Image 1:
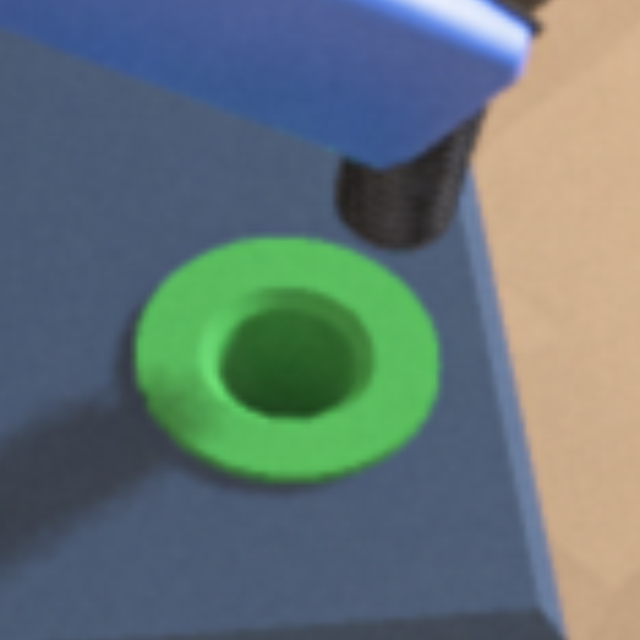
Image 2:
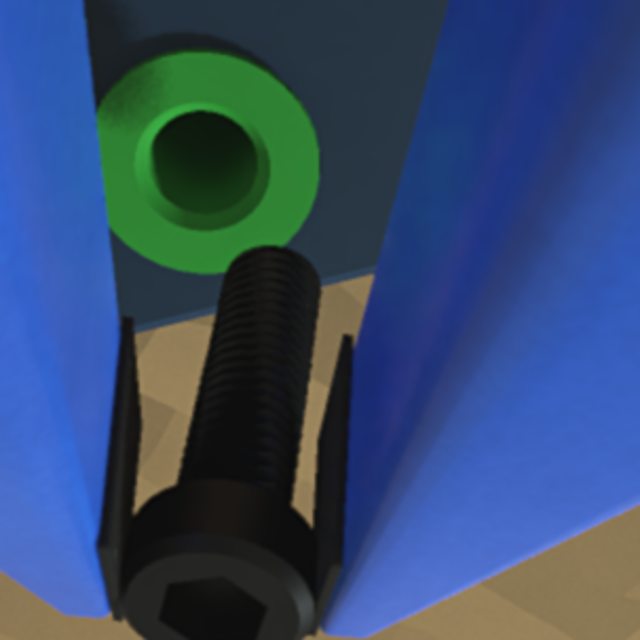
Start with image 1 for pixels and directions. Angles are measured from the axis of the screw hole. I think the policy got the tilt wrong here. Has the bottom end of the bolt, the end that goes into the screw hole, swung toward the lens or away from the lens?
away

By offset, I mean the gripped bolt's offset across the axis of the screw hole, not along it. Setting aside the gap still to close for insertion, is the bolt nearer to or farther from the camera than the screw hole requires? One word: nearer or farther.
farther

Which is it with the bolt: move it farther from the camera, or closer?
Move it closer to the camera, 6.9 mm.

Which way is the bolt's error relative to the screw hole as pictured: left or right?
Right

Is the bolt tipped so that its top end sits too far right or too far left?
right

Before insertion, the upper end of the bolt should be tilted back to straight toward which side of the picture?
Left
